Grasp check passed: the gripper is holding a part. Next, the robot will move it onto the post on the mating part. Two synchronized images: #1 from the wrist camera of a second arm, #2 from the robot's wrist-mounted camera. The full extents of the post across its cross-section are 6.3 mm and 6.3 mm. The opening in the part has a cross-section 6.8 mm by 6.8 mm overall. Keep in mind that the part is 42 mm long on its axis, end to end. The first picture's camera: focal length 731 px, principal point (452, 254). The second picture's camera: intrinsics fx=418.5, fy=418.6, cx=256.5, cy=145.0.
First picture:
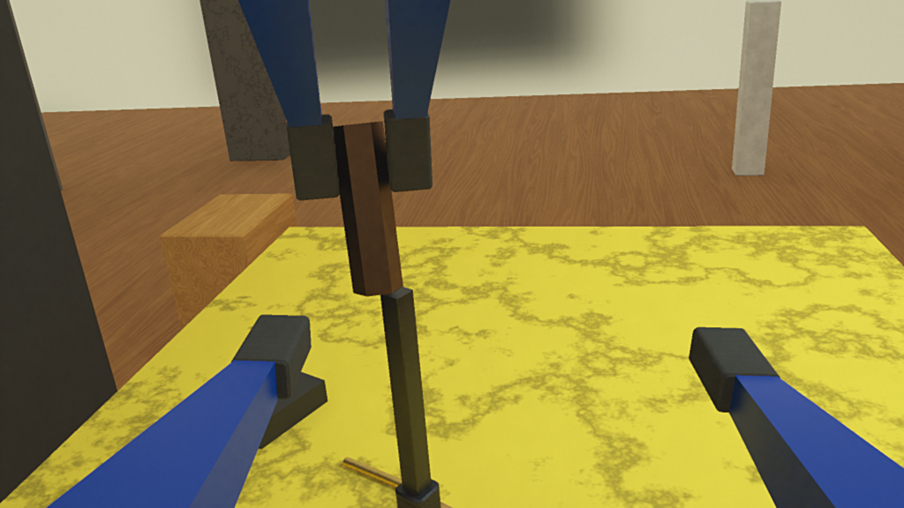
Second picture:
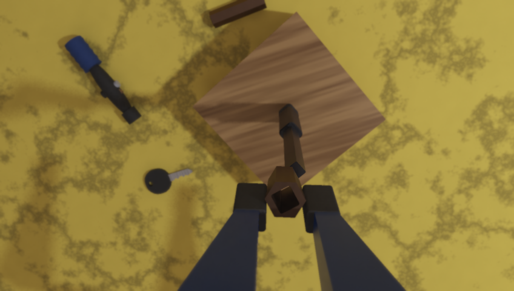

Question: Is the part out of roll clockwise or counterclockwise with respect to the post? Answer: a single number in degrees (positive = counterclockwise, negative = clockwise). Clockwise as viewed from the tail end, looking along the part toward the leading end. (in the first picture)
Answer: -13
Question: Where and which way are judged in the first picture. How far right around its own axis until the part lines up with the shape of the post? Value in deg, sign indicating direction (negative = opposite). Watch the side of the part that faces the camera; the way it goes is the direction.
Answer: 13
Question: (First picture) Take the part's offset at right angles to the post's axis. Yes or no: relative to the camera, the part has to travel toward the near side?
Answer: No
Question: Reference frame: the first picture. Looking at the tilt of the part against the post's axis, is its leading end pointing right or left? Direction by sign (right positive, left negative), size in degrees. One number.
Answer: 1
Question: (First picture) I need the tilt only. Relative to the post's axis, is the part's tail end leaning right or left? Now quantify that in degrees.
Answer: Left, 1 deg
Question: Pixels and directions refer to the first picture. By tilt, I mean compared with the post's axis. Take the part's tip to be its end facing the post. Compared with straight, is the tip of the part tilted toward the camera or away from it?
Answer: The tip is tilted 12° toward the camera.
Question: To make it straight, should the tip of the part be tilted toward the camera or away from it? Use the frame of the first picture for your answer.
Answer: The tip should be tilted 12° away from the camera.
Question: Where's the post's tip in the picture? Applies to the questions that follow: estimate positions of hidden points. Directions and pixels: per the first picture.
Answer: (396, 291)
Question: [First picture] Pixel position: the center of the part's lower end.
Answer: (378, 290)
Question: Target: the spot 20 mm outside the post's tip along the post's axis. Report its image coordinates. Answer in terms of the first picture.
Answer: (388, 218)
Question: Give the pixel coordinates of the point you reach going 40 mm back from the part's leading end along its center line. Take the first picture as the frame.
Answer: (357, 130)
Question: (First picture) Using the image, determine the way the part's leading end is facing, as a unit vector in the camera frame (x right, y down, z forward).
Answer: [0.11, 0.98, 0.18]
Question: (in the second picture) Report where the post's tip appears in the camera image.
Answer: (295, 171)
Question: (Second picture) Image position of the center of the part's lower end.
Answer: (283, 179)
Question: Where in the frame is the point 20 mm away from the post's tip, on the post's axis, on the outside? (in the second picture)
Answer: (297, 189)
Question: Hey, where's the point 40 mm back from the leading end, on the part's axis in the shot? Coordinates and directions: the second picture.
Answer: (285, 198)
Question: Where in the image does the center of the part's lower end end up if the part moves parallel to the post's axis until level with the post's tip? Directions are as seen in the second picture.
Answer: (283, 177)
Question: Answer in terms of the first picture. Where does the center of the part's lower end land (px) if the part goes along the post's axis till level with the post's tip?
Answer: (379, 298)
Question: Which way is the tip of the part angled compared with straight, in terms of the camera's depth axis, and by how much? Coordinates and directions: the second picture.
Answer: Away from the camera, 12°
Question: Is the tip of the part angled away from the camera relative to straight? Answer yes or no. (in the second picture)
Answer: yes
